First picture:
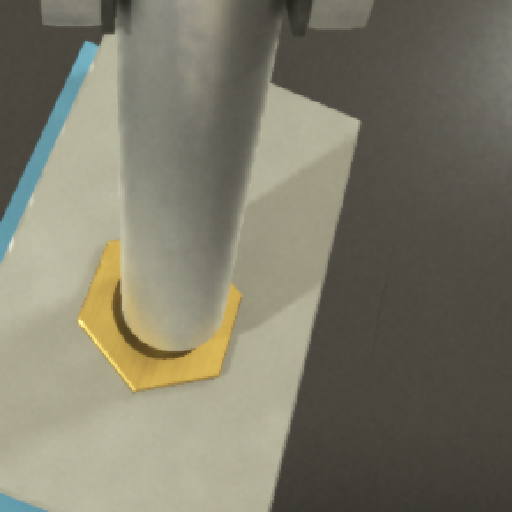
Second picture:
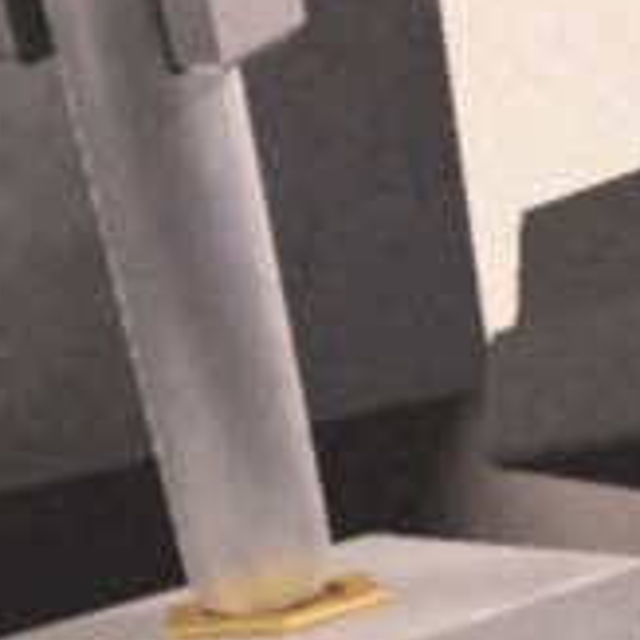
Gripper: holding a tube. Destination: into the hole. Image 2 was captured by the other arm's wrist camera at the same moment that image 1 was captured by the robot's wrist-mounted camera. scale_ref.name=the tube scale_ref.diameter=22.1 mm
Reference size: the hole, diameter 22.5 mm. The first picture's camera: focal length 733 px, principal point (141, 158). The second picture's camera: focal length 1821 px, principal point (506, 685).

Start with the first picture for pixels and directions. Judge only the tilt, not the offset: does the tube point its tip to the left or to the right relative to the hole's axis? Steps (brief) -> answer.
Tip at (173, 303)
50 mm back along its center line: (186, 148)
If it were straight, that would be at (253, 232)
The difference has a component of 56.5 px to the left
At about 6.11 px/mm, that's 56.5 / 6.11 = 9.2 mm
Its back end leans asin(9.2 / 50) = 11° that way, so its tip points to the right
Answer: Right
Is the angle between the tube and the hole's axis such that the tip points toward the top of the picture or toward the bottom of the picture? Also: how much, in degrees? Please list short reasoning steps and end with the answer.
Tip at (173, 303)
50 mm back along its center line: (186, 148)
If it were straight, that would be at (253, 232)
The difference has a component of 86.4 px toward the top of the picture
At about 5.92 px/mm, that's 86.4 / 5.92 = 14.6 mm
Its back end leans asin(14.6 / 50) = 17° that way, so its tip points toward the bottom of the picture
Answer: 17 degrees down
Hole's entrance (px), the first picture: (163, 306)
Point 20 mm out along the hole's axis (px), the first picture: (186, 284)
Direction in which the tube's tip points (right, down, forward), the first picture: [-0.01, 0.65, 0.76]
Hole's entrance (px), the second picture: (273, 599)
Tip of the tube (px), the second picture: (262, 574)
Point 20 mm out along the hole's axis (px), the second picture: (250, 470)
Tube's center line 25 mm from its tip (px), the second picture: (230, 428)
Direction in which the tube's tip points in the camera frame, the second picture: [0.11, 0.81, 0.58]
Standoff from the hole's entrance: 4.0 mm
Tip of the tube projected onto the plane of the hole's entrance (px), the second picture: (267, 599)
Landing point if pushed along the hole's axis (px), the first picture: (168, 307)
